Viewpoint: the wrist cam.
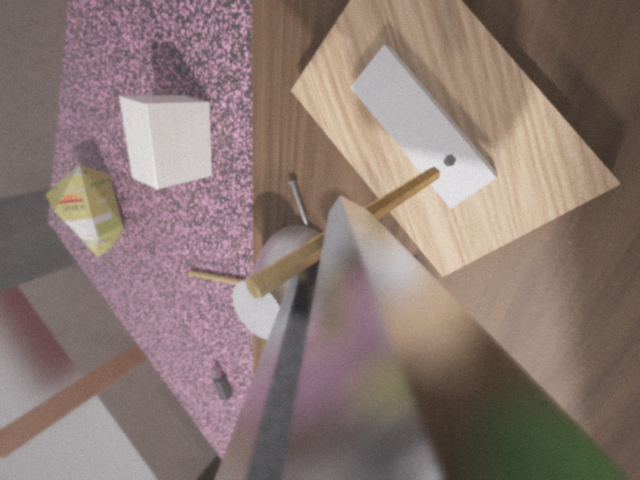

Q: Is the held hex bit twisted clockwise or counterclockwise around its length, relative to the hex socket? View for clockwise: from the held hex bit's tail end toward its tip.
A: Counterclockwise
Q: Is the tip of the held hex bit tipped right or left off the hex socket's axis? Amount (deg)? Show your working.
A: Tip at (434,173)
50 mm back along its center line: (338,234)
If it were straight, that would be at (379,217)
The difference has a component of 43.6 px left
At about 4.04 px/mm, that's 43.6 / 4.04 = 10.8 mm
Its tail end leans asin(10.8 / 50) = 12° that way, so its tip points right
So: 12° right
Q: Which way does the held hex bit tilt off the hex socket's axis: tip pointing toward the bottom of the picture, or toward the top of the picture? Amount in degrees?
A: 8° up
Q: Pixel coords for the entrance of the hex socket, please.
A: (449,160)
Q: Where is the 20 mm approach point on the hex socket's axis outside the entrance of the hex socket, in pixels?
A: (438,169)
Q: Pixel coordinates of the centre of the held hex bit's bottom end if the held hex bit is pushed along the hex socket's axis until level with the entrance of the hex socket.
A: (449,160)
